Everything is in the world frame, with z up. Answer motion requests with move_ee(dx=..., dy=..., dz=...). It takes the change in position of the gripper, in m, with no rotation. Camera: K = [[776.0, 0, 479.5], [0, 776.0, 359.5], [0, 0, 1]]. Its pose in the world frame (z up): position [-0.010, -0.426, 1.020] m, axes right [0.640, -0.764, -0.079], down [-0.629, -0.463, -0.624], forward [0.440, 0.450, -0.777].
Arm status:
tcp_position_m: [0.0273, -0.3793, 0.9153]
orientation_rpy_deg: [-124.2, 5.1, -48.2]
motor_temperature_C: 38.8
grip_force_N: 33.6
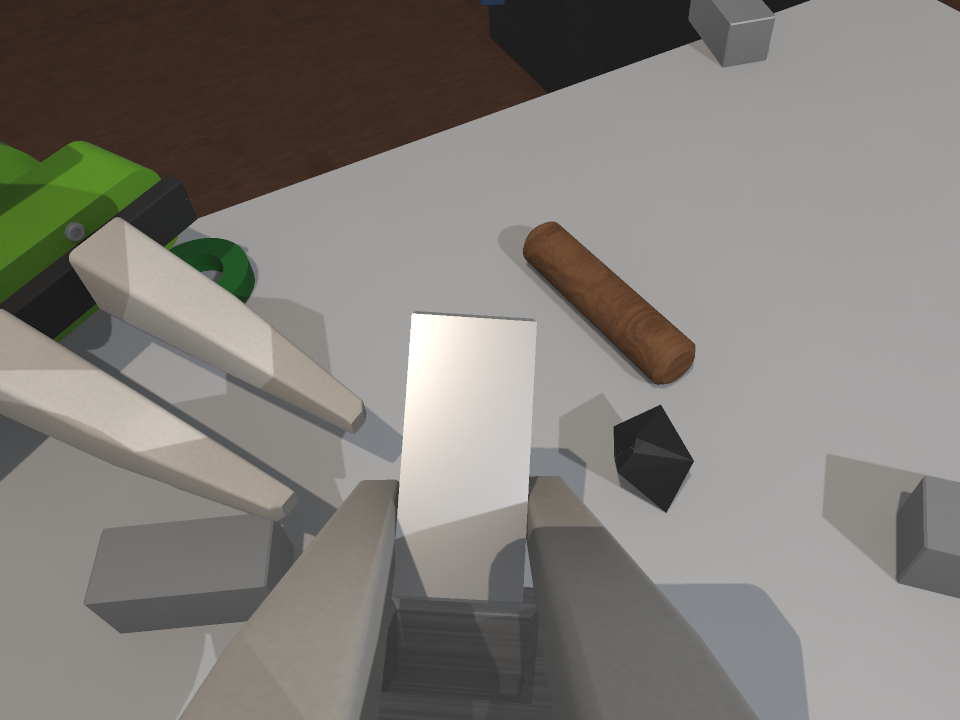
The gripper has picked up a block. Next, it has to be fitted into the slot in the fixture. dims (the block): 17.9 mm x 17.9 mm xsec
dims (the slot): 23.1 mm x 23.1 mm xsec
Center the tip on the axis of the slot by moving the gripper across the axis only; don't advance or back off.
move_ee(dx=0.0018, dy=0.0028, dz=-0.0025)
